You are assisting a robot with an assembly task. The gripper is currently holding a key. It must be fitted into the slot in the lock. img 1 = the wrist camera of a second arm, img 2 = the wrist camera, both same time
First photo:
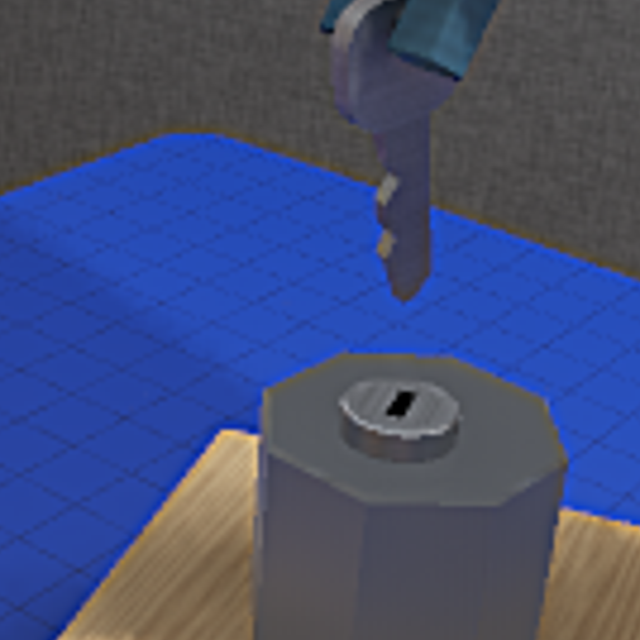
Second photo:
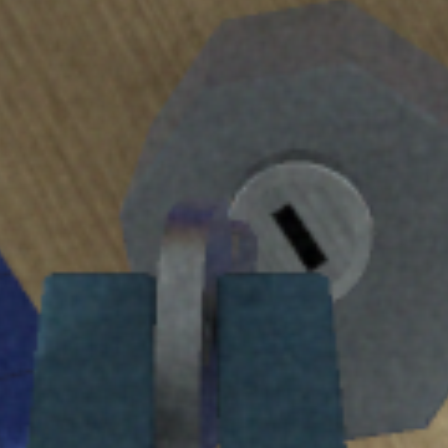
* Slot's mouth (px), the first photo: [401, 404]
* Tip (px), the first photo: [404, 296]
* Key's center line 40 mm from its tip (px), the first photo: [398, 60]
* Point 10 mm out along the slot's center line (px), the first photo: [407, 349]
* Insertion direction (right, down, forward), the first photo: [-0.08, 0.82, 0.57]
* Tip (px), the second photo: [245, 246]
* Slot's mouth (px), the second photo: [299, 237]
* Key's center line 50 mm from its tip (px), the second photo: [179, 351]
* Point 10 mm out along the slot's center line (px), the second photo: [299, 267]
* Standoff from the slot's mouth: 23.8 mm
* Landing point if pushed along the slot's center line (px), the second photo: [253, 177]
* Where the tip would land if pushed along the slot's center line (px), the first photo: [388, 432]
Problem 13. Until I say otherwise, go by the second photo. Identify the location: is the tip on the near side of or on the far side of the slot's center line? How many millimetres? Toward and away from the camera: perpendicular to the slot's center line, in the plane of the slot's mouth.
Near side, 7.3 mm
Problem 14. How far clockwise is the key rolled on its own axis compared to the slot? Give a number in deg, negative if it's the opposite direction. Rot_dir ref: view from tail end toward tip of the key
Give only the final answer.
34
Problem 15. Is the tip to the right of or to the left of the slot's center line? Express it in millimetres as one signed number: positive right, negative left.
-6.4
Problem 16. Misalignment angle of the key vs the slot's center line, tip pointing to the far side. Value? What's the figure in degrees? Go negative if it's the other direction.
11
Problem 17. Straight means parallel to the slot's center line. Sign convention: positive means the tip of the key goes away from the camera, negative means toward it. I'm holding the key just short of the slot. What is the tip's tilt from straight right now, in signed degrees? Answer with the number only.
11
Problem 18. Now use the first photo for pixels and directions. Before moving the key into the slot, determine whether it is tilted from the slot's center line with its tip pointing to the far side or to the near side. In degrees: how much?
Far side, 11°
